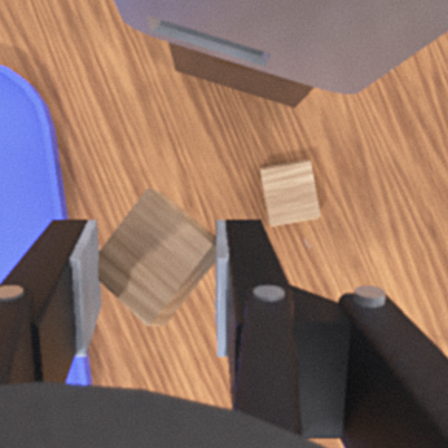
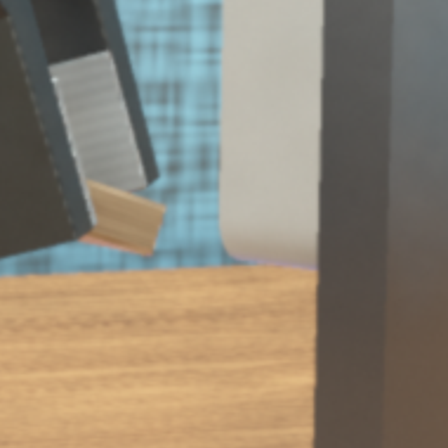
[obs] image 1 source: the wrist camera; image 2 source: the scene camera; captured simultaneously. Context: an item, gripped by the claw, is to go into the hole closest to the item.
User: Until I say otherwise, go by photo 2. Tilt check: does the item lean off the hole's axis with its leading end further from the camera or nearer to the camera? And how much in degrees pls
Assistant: nearer, 21 degrees

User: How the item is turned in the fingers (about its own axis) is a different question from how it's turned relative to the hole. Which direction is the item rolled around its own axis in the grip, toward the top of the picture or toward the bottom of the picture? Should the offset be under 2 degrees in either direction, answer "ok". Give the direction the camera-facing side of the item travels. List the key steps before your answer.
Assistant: Across its leading end, its midline runs from (108, 235) to (120, 196)
Square in the fingers, that would run from (116, 235) to (113, 195)
So it's rolled about 26° toward the top of the picture
Answer: up

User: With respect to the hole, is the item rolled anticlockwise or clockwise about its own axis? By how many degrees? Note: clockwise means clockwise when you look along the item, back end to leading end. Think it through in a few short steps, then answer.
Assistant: Across its leading end, its midline runs from (108, 235) to (120, 196)
Matched to the hole, that would run from (115, 236) to (113, 195)
So it's rolled about 23° anticlockwise
Answer: anticlockwise, 23 degrees

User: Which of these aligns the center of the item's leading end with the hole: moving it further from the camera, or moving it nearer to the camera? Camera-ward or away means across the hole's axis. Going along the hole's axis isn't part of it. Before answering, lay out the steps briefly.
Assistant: Photo 2: leading end at (114, 215), hole at (327, 149)
Photo 1: leading end at (188, 215), hole at (208, 42)
Let g be the gap along the axis, d the offset away from photo 2's camera, and s the offset downward in photo 2
s ≈ 13.6 mm
In photo 2 it looks 30.7 mm out along the axis: 0.89 g - 0.46 d + 0.01 s = 30.7
In photo 1 it looks 6.6 mm across the axis (right is positive): -0.96 d + 0.3 s = 6.6
Solving: g = 33.0 mm, d = -2.6 mm
Answer: further
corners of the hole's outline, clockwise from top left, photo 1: (154, 19), (263, 53), (259, 63), (157, 31)
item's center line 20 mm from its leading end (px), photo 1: (131, 289)
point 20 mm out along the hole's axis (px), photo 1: (177, 143)
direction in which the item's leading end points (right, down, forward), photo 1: [0.61, -0.79, -0.11]
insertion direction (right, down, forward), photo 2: [0.93, 0.06, -0.37]
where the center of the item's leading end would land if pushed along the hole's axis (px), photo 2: (306, 241)
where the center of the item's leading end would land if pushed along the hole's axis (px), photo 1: (235, 63)
